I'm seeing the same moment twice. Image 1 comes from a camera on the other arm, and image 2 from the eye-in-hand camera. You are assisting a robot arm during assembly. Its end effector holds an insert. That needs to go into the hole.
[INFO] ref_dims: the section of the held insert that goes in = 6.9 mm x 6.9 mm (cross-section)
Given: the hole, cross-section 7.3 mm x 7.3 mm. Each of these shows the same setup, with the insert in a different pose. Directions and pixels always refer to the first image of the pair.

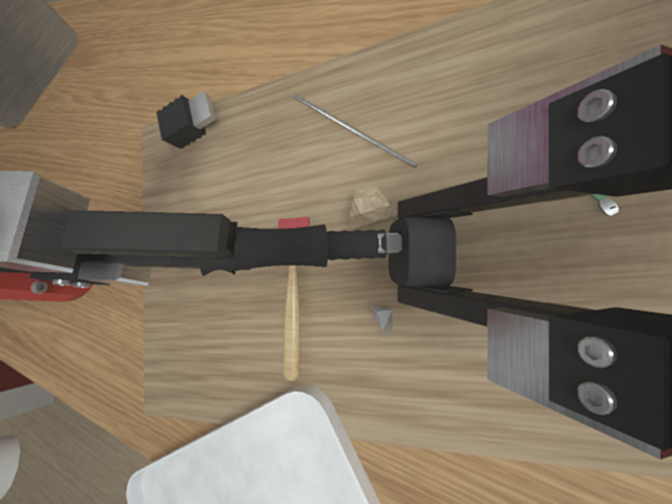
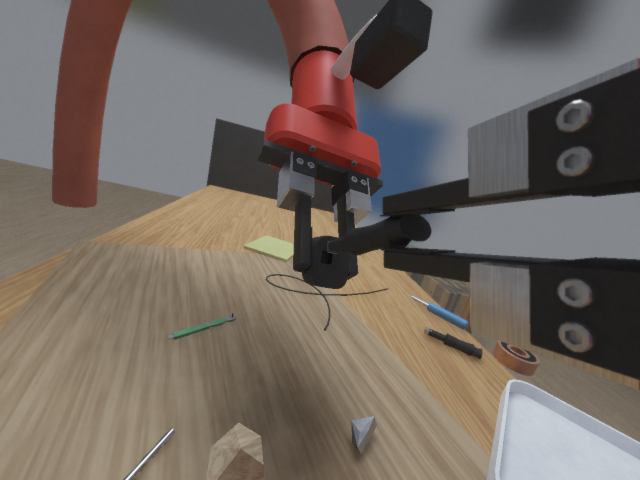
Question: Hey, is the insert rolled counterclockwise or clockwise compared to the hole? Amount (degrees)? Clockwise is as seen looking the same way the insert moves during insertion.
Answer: Counterclockwise, 3 degrees
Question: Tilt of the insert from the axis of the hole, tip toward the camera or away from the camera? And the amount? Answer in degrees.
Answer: Away, 5 degrees
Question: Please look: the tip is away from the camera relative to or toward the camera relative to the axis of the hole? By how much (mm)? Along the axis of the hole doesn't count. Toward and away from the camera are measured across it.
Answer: Toward, 6.3 mm
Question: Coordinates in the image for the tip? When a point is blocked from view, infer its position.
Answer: (398, 243)
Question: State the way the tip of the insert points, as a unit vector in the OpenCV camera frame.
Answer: [0.99, -0.04, 0.14]

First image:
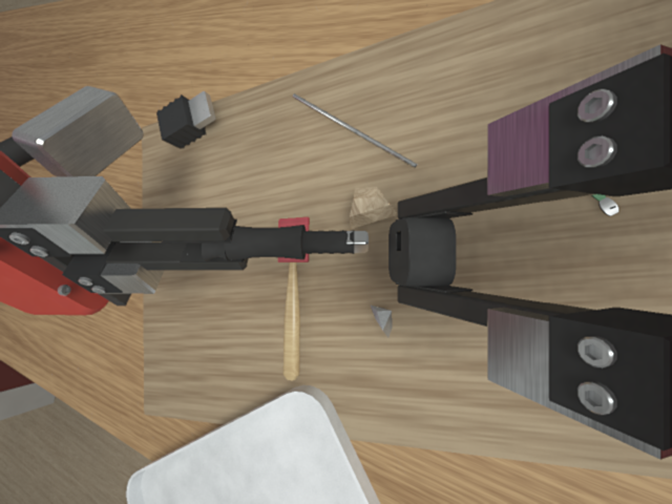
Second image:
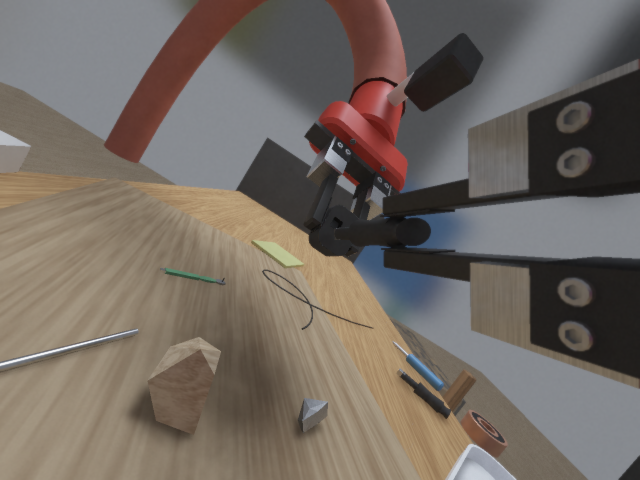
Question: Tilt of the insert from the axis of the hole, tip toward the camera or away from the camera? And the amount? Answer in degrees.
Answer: Toward, 6 degrees
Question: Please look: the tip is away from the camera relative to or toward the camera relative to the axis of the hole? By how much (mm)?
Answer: Away, 8.9 mm
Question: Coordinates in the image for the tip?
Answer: (368, 241)
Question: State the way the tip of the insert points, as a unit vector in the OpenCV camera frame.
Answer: [1.00, 0.00, -0.06]

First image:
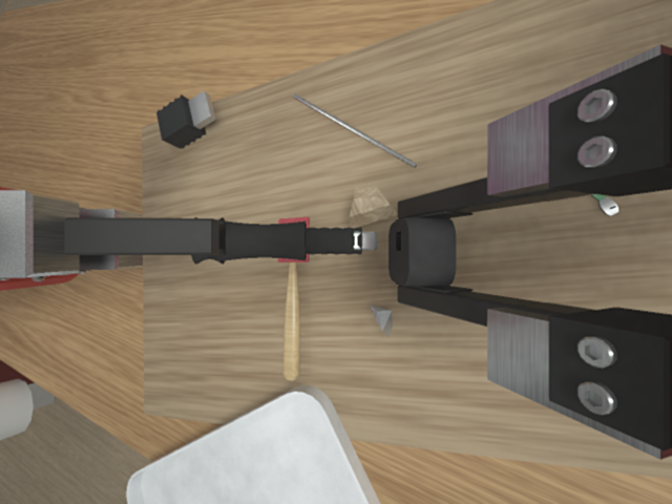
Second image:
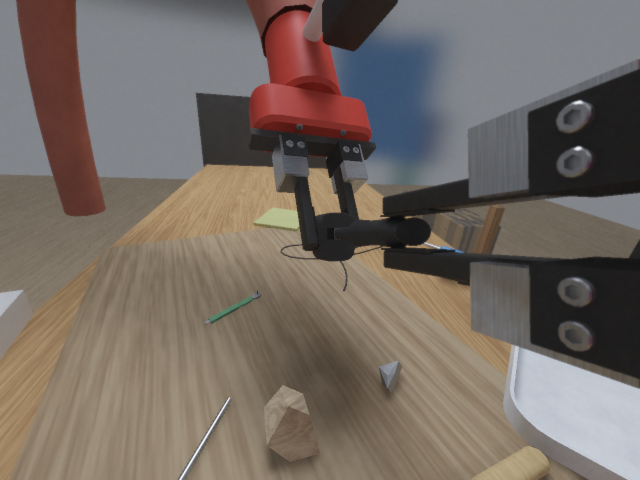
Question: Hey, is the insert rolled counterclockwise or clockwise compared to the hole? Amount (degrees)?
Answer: 0 degrees
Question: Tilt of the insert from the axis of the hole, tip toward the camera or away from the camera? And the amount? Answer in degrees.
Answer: 0 degrees
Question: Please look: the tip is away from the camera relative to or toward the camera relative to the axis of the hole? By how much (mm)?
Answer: 0.0 mm
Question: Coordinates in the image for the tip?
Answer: (375, 241)
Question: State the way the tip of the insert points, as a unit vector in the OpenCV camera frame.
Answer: [1.00, 0.00, 0.04]
